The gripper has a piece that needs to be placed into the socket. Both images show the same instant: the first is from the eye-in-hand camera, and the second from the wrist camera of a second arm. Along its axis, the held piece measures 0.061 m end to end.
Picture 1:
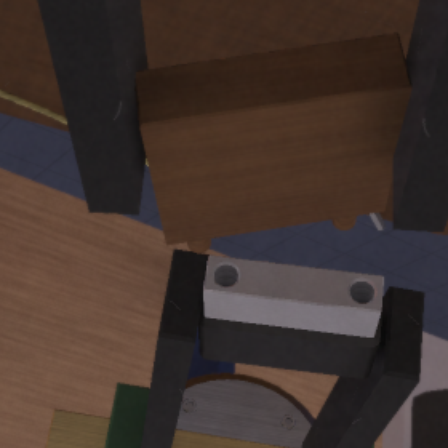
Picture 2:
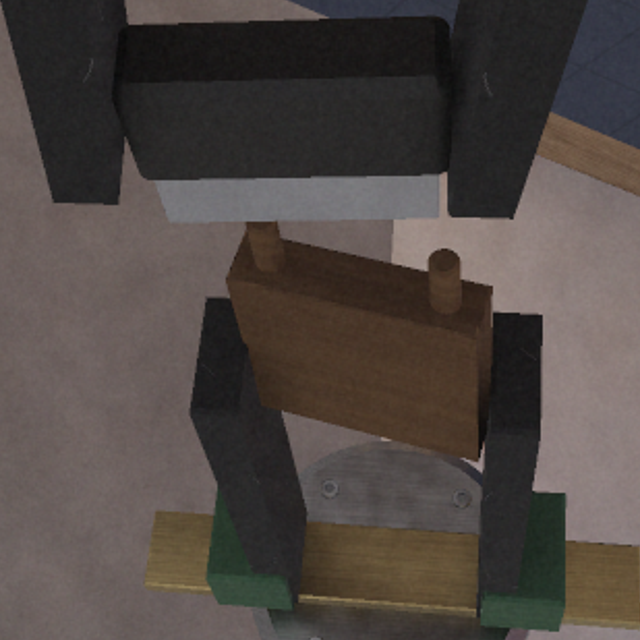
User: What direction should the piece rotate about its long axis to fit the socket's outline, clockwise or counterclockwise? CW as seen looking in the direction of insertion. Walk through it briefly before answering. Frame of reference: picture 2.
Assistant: Across its leading end, its midline runs from [246, 216] to [459, 263]
Matched to the socket, that would run from [240, 242] to [463, 236]
So it's rolled about 16° counterclockwise
=> Clockwise
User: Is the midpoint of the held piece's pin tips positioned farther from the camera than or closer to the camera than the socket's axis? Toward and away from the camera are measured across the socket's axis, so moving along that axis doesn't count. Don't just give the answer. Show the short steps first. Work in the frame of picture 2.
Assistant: Picture 2: leading end at [350, 239], socket at [303, 194]
Picture 1: leading end at [271, 231], socket at [294, 282]
Let g be the gap along the axis, d the offset away from picture 2's camera, and s the offset to the right in picture 2
s ≈ 5.9 mm
In picture 2 it looks 8.3 mm out along the axis: 0.48 g - 0.88 d + 0.03 s = 8.3
In picture 1 it looks 9.8 mm out along the axis: 0.45 g + 0.88 d + 0.13 s = 9.8
Solving: g = 18.4 mm, d = 0.8 mm
=> Farther
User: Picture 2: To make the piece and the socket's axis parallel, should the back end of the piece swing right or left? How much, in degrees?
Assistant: 0 degrees
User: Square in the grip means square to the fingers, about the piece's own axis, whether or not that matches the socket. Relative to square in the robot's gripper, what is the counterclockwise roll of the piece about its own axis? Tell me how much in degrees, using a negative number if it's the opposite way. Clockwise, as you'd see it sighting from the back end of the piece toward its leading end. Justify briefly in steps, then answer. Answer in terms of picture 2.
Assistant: Across its leading end, its midline runs from [246, 216] to [459, 263]
Square in the fingers, that would run from [240, 236] to [463, 243]
So it's rolled about 12° counterclockwise
=> +12
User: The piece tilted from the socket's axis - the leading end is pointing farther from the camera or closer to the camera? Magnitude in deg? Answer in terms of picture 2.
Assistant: 6 degrees farther
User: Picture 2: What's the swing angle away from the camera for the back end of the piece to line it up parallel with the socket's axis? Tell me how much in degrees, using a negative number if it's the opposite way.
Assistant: +6
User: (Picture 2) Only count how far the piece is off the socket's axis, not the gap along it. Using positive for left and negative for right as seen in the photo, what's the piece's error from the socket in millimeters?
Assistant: -5.9 mm
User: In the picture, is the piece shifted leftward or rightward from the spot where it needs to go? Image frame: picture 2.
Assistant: It's shifted rightward.
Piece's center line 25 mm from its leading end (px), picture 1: [271, 178]
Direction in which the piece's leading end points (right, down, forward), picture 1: [0.01, 0.41, 0.91]
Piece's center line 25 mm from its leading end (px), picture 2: [362, 318]
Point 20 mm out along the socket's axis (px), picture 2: [314, 254]
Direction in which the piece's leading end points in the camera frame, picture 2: [-0.11, -0.58, -0.81]
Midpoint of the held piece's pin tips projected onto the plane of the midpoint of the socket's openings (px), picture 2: [343, 182]
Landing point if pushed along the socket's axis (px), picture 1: [268, 272]
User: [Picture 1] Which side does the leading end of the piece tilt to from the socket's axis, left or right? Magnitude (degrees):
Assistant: 2 degrees right
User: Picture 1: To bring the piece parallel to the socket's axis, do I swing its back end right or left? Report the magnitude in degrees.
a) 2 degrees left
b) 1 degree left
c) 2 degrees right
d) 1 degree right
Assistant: c
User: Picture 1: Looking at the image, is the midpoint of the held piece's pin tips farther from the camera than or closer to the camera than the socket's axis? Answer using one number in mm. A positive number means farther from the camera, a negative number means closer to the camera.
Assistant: +1.9
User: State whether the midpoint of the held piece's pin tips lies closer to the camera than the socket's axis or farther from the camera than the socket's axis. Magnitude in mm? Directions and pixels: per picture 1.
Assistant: 1.9 mm farther
